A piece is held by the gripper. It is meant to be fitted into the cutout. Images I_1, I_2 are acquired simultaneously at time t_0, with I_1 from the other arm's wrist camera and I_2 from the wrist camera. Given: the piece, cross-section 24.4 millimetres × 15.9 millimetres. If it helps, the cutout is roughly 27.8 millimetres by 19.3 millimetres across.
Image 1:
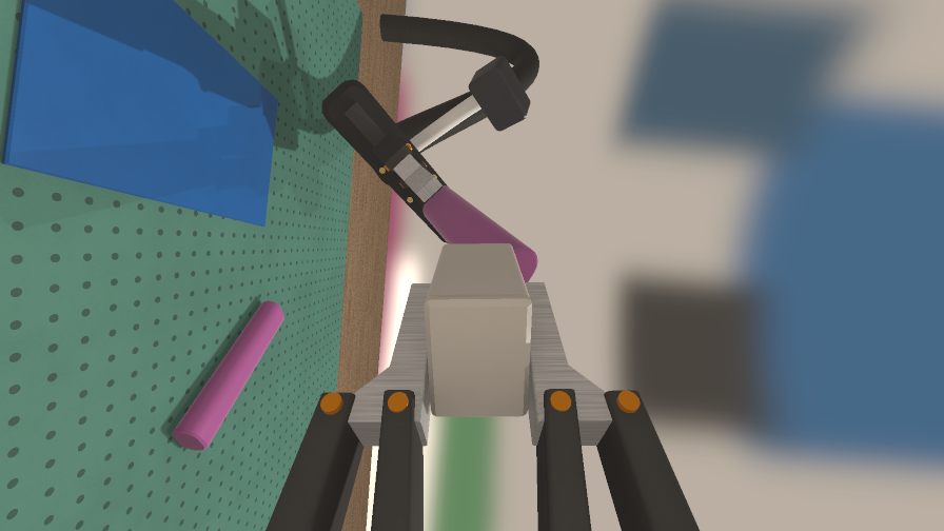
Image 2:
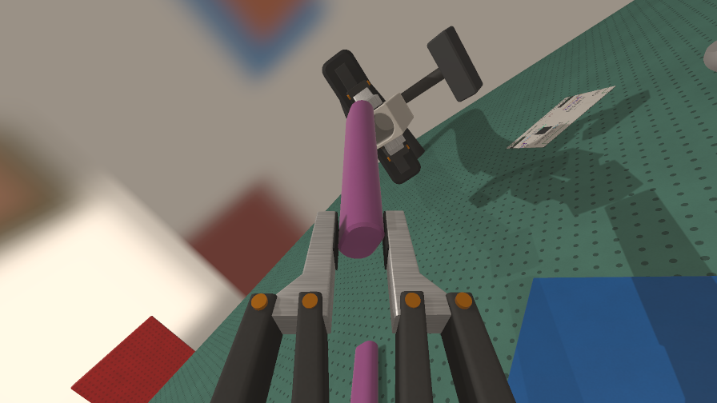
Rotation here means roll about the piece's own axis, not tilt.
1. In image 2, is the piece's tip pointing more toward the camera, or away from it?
Away
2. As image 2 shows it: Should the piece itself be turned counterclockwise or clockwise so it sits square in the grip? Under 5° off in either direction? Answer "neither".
Counterclockwise
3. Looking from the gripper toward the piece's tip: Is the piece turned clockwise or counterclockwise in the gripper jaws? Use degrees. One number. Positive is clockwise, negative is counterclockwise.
20.4
